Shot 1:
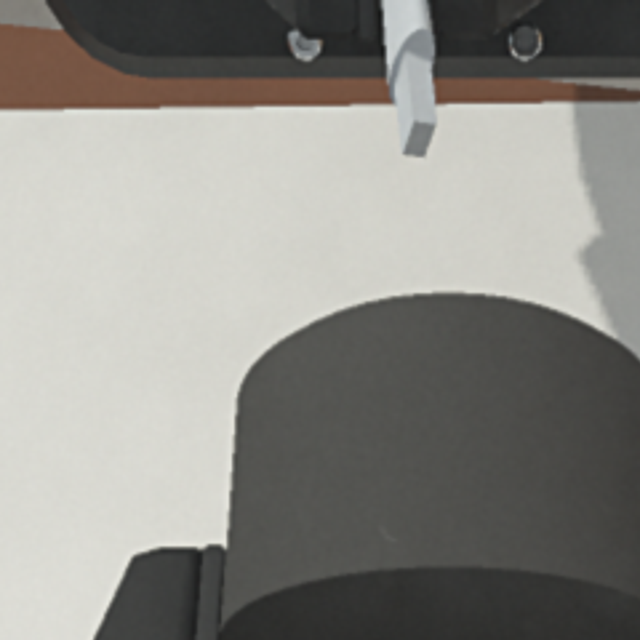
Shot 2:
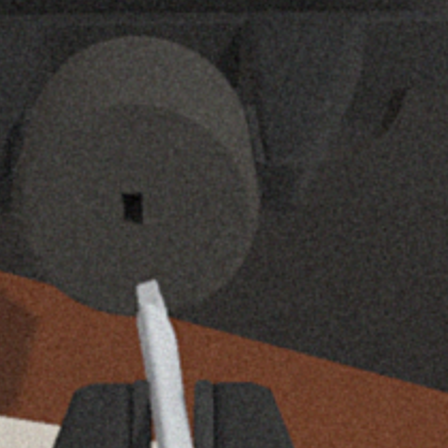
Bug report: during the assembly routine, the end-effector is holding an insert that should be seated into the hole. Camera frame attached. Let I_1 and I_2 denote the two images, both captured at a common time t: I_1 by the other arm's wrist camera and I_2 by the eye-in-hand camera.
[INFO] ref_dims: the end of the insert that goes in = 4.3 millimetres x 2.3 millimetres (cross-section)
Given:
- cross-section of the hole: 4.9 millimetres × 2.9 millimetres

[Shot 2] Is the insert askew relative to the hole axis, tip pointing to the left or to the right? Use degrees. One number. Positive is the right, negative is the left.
-6
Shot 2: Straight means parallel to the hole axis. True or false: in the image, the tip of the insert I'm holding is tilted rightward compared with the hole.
False
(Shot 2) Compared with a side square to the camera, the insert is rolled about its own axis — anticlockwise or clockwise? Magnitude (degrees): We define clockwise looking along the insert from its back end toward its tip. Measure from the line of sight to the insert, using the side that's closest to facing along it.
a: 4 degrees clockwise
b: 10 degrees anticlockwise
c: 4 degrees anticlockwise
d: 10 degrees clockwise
b
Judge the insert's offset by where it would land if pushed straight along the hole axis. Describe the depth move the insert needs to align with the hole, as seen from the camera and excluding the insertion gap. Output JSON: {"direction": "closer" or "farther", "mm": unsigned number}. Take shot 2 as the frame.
{"direction": "farther", "mm": 1.9}
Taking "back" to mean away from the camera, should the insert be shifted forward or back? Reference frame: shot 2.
back
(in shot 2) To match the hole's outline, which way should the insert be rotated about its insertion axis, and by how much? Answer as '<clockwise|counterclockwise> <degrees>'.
clockwise 16
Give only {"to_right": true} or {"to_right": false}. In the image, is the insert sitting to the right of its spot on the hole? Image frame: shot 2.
{"to_right": true}
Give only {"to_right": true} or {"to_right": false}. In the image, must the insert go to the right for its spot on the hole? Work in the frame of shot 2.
{"to_right": false}
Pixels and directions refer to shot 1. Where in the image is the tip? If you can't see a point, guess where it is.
(419, 140)
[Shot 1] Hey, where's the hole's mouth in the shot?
(453, 400)
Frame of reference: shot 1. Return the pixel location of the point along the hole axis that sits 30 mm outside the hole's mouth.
(453, 119)
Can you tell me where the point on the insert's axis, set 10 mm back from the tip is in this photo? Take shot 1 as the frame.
(409, 55)
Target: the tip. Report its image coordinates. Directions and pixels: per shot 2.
(151, 296)
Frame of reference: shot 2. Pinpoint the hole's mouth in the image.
(132, 209)
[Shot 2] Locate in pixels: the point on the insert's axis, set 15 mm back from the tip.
(163, 372)
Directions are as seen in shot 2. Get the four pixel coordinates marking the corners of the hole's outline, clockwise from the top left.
(121, 193), (142, 193), (142, 225), (123, 225)
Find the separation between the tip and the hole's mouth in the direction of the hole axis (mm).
26.0
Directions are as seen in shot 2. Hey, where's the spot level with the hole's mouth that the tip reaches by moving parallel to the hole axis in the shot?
(153, 198)
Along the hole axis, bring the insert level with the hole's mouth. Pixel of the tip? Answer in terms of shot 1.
(416, 389)
